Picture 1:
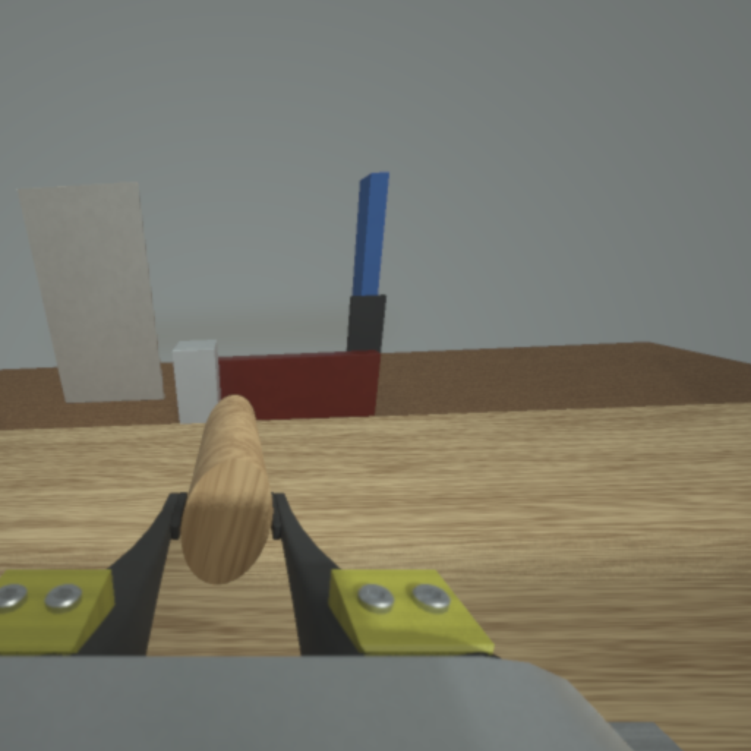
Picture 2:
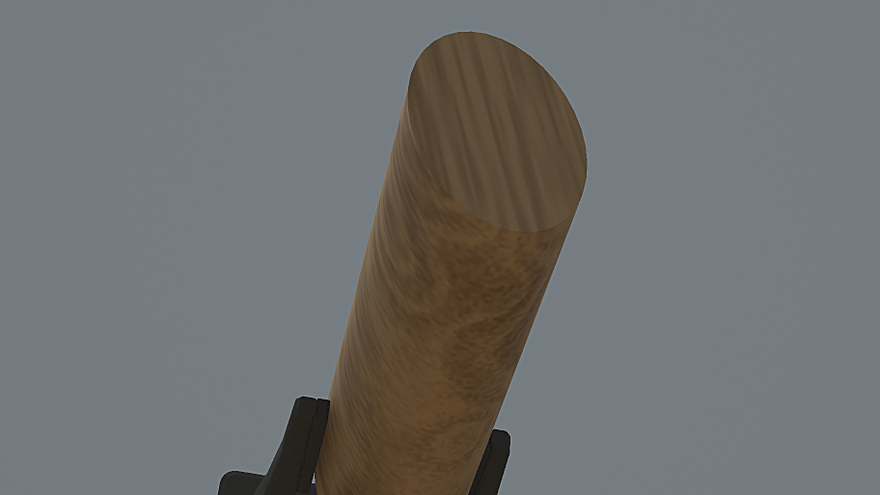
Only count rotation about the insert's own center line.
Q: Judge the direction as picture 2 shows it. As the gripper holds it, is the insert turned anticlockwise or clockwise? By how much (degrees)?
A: 13° anticlockwise
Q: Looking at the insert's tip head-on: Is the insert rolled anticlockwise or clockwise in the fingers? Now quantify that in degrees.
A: 13° anticlockwise
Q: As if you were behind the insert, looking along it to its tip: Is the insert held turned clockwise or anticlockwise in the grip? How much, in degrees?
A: 13° clockwise
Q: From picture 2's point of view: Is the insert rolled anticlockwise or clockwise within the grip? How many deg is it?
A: 13° anticlockwise
